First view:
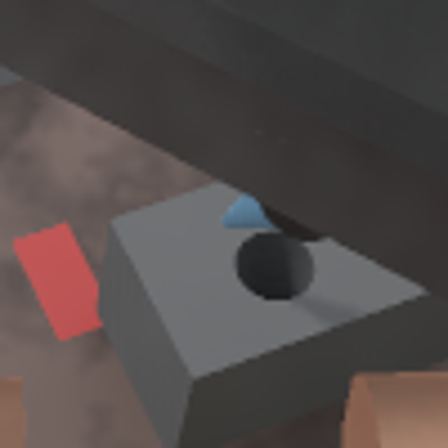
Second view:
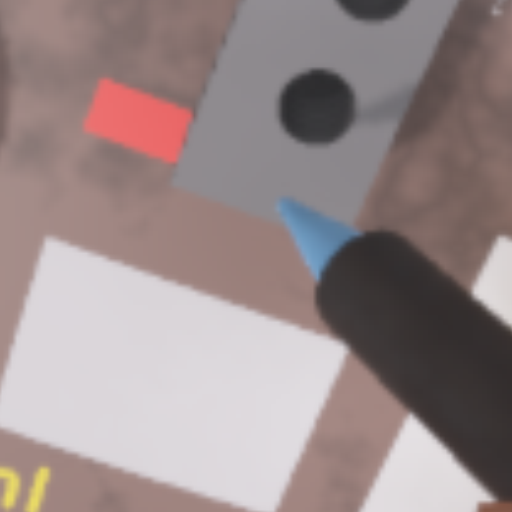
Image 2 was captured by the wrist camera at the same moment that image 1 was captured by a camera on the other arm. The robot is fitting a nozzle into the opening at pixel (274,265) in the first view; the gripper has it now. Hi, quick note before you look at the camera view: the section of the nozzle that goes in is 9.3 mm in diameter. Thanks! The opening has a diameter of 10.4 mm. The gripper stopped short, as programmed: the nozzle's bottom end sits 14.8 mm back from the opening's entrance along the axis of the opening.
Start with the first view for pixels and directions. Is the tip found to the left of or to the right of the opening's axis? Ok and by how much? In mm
7 mm left
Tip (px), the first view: (229, 221)
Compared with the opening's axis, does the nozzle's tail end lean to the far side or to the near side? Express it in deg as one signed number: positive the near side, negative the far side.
+16
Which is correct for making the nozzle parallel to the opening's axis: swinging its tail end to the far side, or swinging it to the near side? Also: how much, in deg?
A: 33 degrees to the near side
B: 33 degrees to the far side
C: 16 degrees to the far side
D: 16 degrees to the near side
C
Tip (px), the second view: (284, 204)
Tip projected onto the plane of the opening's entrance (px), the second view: (287, 161)
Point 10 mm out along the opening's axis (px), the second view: (316, 132)
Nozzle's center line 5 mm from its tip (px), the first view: (245, 213)
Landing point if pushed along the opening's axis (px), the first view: (214, 281)
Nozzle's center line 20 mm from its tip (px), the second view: (360, 276)
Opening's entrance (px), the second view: (317, 107)
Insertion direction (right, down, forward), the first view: [-0.05, 0.59, 0.81]
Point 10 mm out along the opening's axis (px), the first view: (286, 225)
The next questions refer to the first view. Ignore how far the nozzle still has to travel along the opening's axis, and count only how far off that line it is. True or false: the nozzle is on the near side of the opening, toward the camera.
True
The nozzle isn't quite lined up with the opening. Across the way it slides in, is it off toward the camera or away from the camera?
toward
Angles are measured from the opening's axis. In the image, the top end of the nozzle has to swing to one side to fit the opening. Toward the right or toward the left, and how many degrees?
Toward the left, 21°
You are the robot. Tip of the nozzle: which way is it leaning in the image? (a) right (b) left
b
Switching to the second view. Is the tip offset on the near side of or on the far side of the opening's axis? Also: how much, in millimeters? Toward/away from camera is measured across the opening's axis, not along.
8 mm to the far side
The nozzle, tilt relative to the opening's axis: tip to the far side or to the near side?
Near side
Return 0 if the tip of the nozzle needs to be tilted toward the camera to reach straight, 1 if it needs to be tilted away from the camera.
1
